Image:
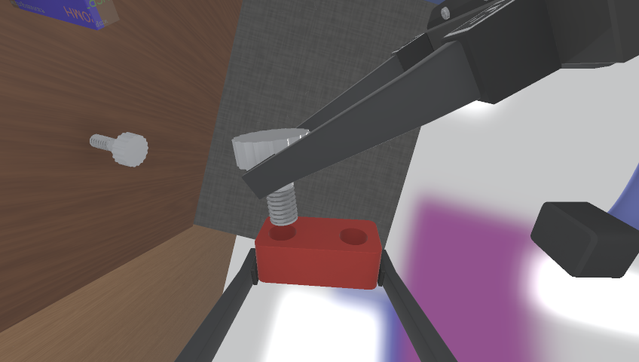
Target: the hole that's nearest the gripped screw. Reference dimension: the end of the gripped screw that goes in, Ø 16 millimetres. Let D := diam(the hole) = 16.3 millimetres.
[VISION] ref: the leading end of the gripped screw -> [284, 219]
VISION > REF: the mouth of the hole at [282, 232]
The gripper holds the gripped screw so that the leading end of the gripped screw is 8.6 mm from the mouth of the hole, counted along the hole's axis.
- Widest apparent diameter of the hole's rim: 28 px
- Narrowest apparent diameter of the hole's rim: 16 px
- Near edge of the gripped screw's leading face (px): [284, 225]
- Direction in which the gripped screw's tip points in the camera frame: [0.08, 0.93, 0.35]
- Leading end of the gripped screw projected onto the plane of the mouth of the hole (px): [285, 231]
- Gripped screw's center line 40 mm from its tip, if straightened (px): [281, 150]
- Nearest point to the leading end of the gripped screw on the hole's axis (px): [281, 219]

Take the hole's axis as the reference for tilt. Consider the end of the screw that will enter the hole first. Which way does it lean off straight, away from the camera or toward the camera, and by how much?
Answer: Toward the camera, 4°

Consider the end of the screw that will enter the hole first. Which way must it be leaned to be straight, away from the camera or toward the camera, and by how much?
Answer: Away from the camera, 4°

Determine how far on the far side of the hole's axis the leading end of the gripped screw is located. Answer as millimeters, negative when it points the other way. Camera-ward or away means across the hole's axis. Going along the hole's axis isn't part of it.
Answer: 0
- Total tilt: 6°
